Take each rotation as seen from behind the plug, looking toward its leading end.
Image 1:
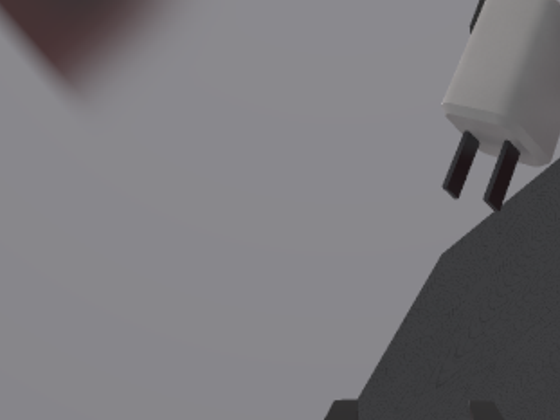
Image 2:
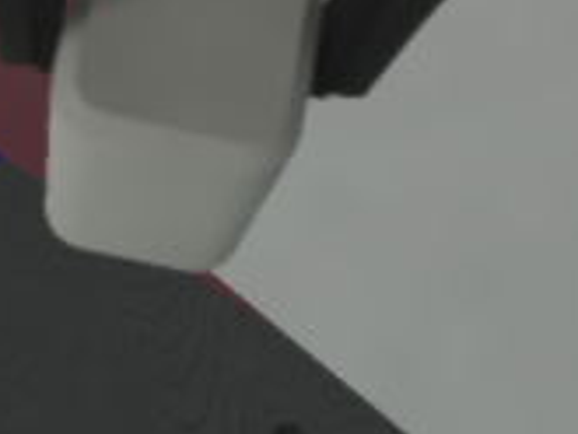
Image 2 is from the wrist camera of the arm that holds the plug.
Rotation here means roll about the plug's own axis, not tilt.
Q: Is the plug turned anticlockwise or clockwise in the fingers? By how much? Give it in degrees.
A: 8° clockwise
